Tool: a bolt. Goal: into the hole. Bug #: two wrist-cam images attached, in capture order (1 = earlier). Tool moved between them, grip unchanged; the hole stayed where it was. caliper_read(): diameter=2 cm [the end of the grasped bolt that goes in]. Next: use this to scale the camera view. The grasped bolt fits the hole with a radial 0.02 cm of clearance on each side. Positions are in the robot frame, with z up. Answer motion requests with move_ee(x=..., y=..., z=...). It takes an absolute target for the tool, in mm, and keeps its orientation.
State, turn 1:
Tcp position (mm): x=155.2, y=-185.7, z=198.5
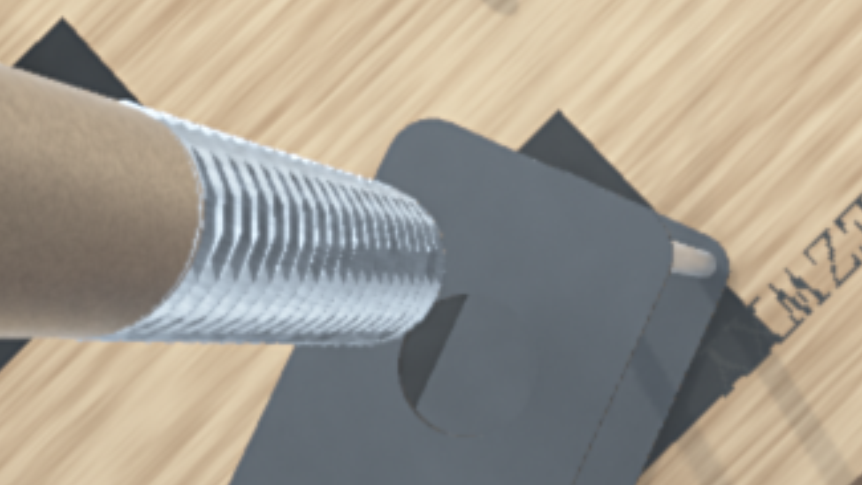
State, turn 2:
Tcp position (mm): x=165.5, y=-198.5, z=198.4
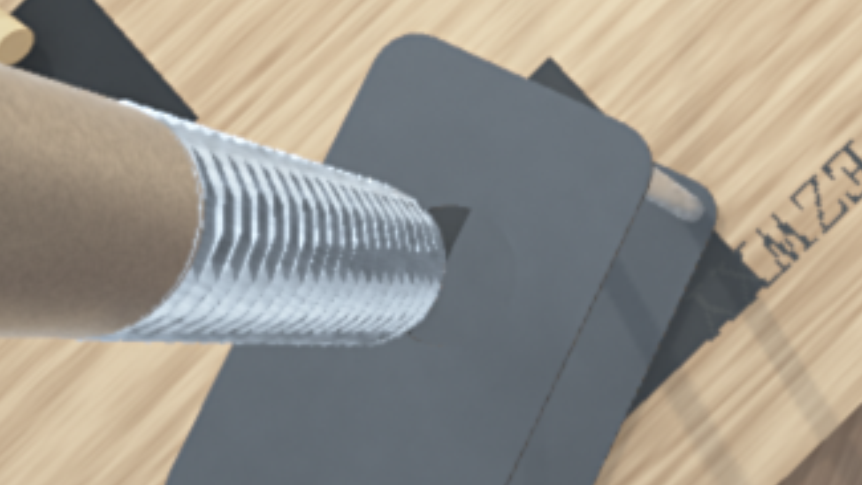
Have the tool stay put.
move_ee(x=165.5, y=-198.5, z=198.4)
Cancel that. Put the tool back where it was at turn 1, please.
move_ee(x=155.2, y=-185.7, z=198.5)
